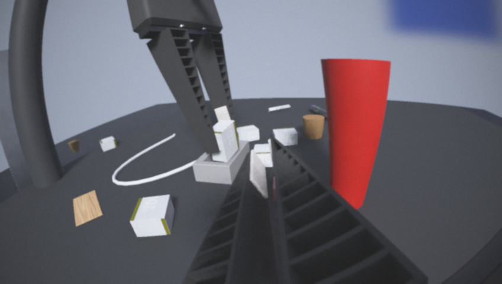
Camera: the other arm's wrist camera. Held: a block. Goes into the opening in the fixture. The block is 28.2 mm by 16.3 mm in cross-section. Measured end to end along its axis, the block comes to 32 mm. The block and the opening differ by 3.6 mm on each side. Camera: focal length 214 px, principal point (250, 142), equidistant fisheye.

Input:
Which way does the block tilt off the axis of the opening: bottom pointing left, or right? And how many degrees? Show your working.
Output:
Bottom at (226, 153)
30 mm back along its center line: (221, 127)
If it were straight, that would be at (223, 125)
The difference has a component of 2.2 px left
At about 1.02 px/mm, that's 2.2 / 1.02 = 2.2 mm
Its upper end leans asin(2.2 / 30) = 4° that way, so its bottom points right
Answer: right, 4 deg
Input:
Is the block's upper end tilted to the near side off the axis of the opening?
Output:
yes
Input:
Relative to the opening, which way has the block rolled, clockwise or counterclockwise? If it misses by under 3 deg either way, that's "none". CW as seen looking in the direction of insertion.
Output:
clockwise
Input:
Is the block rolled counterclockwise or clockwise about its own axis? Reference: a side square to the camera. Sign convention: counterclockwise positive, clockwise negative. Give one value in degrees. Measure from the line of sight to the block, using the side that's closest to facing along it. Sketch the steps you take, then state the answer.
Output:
Across its bottom, its midline runs from (220, 152) to (233, 154)
Square to the camera, that would run from (219, 155) to (234, 151)
So it's rolled about 35° clockwise
Answer: -35
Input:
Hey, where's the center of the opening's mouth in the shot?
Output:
(219, 154)
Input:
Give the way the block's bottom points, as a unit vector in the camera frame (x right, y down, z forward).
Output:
[0.13, 0.87, 0.48]
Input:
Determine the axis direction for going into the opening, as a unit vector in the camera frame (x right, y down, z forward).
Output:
[0.08, 0.94, 0.34]
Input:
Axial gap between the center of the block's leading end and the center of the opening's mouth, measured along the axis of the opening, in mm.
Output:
3.4 mm
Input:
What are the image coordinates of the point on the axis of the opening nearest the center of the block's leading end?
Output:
(219, 151)
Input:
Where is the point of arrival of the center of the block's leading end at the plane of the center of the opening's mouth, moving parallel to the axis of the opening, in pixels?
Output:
(227, 156)
